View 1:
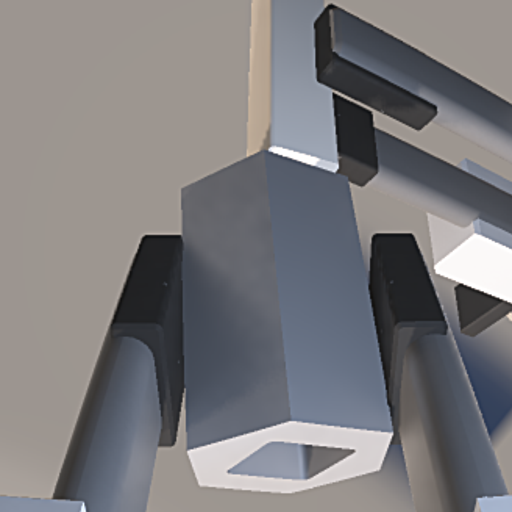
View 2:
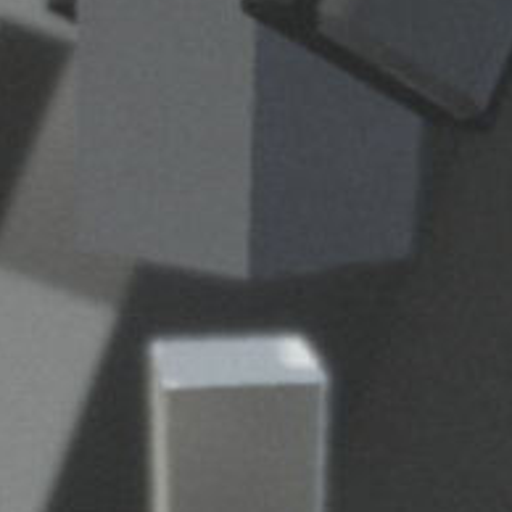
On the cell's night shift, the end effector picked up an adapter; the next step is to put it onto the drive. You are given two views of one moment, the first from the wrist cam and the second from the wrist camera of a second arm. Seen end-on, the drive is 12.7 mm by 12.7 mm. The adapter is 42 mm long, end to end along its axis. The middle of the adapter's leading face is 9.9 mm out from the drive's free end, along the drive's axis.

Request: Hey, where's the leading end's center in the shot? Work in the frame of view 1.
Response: (265, 210)
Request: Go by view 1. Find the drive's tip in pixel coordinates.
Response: (291, 178)
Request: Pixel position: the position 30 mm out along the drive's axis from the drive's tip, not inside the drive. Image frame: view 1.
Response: (295, 330)
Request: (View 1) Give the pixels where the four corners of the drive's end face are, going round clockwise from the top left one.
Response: (270, 145), (340, 164), (310, 209), (244, 192)
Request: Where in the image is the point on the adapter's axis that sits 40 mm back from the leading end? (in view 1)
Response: (289, 449)
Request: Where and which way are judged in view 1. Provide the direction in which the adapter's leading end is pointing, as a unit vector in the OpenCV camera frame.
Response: [-0.09, -0.82, 0.57]
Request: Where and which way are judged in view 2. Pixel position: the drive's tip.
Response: (235, 360)
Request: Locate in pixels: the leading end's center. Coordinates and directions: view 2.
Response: (244, 228)
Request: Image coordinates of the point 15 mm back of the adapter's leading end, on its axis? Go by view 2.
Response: (249, 48)
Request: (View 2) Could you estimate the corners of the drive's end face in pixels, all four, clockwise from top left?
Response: (150, 342), (298, 336), (329, 381), (163, 387)
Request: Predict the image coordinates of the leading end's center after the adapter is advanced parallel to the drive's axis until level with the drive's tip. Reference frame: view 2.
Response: (243, 341)
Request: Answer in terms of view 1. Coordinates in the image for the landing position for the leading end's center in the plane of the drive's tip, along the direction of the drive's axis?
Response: (265, 165)
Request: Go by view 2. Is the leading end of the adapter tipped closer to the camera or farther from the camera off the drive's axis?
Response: Farther
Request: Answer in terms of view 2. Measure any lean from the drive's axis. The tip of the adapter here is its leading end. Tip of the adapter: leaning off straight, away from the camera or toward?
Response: Away
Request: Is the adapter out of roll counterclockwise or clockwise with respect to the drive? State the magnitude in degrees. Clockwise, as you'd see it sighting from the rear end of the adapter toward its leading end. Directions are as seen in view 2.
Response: Clockwise, 8°
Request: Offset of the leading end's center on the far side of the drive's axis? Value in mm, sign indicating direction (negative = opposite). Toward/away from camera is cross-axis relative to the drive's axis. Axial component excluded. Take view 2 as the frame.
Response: +5.5
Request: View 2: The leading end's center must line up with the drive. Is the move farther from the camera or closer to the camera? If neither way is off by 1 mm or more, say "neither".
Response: Closer
